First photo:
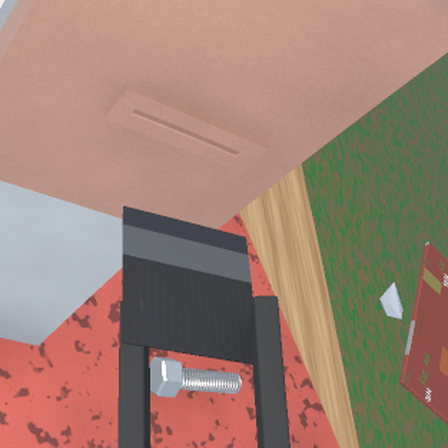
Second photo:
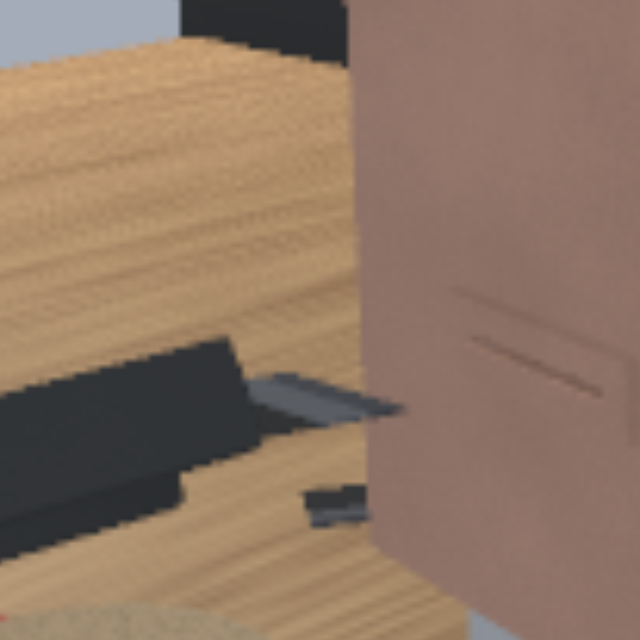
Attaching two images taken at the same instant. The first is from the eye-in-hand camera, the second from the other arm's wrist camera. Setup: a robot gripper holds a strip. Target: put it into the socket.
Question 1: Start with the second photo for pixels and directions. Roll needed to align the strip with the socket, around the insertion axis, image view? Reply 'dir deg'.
cw 7
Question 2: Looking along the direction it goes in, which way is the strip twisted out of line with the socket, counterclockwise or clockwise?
It's twisted 7° counterclockwise out of line.
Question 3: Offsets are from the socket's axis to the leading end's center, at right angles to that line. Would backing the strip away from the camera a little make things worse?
Yes
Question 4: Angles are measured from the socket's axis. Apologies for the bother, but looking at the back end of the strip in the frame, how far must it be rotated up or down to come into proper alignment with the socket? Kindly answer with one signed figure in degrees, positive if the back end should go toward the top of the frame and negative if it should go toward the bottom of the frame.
-5°
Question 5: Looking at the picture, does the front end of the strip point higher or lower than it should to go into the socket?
lower
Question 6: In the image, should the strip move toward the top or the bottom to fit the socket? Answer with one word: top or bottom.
bottom
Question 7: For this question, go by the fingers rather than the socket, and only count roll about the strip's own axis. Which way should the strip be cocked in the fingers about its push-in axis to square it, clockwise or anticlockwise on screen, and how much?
anticlockwise, 27°
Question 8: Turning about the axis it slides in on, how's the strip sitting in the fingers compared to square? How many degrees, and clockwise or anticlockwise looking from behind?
27 degrees clockwise
